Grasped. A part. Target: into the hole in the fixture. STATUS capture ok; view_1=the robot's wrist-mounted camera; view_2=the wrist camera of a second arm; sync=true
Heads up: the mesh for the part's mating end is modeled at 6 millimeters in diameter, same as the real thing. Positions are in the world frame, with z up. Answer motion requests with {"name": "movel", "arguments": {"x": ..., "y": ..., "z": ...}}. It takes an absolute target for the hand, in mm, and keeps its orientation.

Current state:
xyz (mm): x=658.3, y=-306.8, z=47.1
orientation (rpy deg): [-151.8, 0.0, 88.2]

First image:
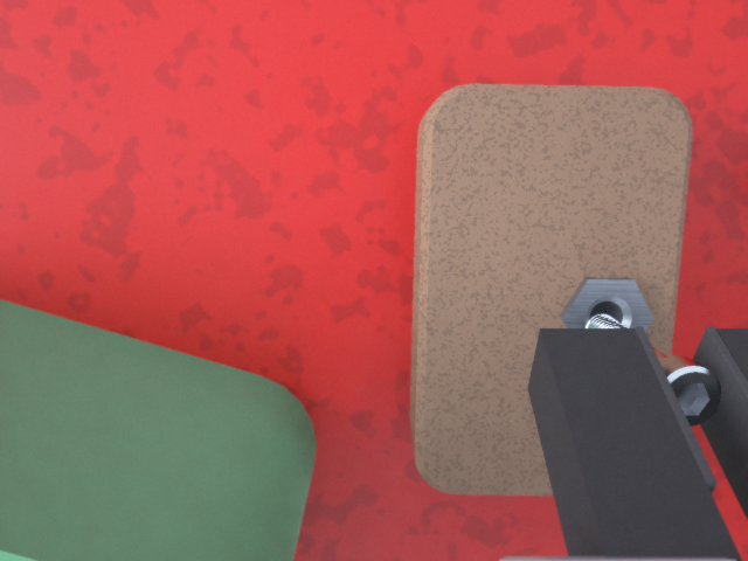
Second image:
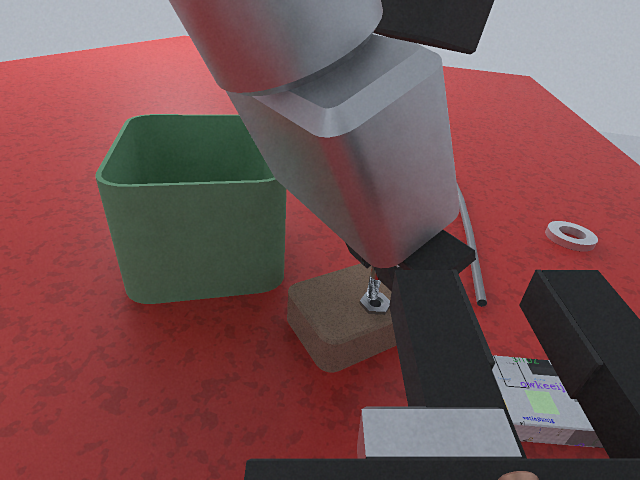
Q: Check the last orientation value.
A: [-151.8, 0.0, 88.2]
